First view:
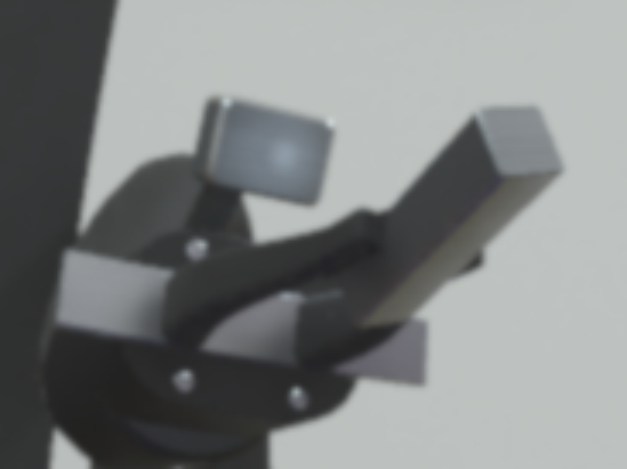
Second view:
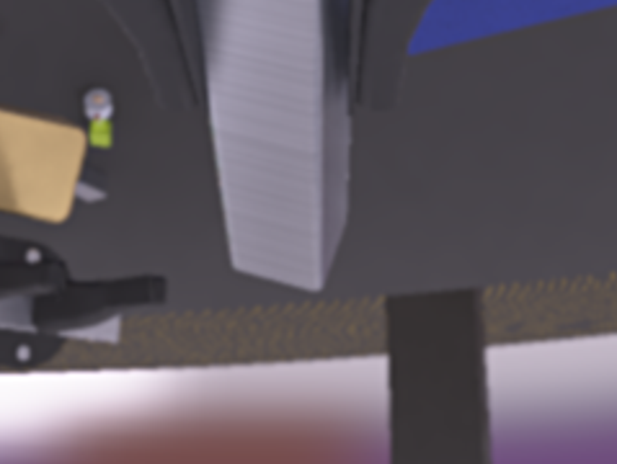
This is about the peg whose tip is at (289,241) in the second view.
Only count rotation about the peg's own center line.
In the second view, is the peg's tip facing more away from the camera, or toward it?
away
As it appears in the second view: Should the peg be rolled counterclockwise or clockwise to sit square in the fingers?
counterclockwise
